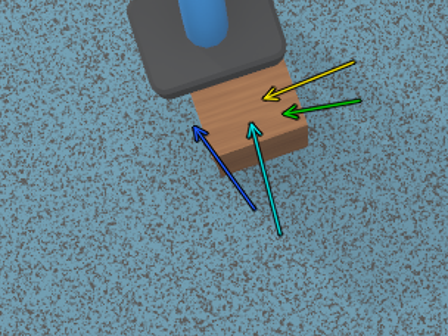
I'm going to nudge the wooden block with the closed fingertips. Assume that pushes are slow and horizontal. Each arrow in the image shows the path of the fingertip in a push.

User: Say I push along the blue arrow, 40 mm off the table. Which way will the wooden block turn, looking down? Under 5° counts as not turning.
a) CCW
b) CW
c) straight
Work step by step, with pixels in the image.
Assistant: The push goes from [254, 209] to [194, 127].
In the image, it goes mostly up.
The center of mass is at [248, 110]. Projected to the push's height, it's at [245, 101].
The push's line passes left of the center of mass.
Pushing up, left of the center of mass, turns it clockwise.
Answer: b
